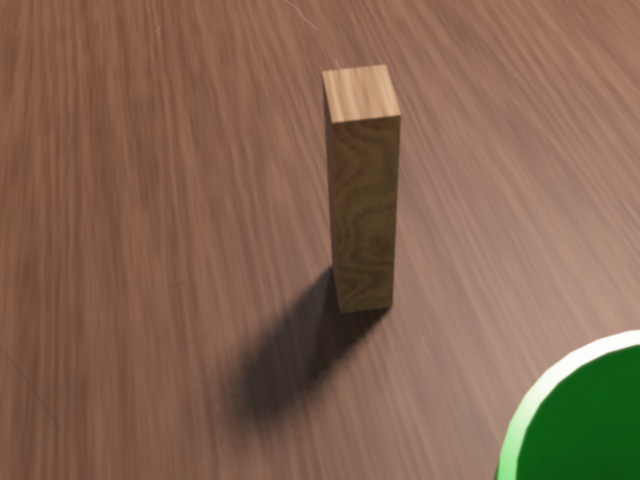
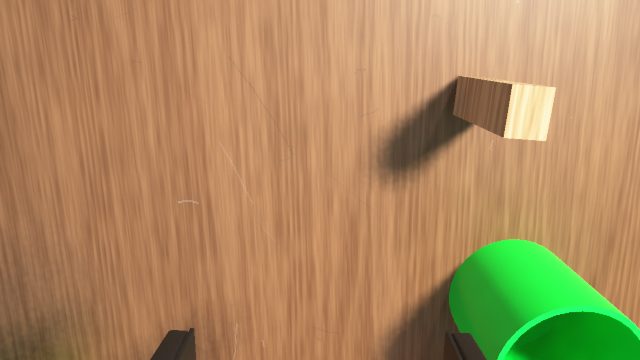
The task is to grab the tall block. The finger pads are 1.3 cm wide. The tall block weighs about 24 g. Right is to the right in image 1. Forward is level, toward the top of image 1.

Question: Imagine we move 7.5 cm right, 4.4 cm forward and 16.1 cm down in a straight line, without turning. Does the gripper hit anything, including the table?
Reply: No
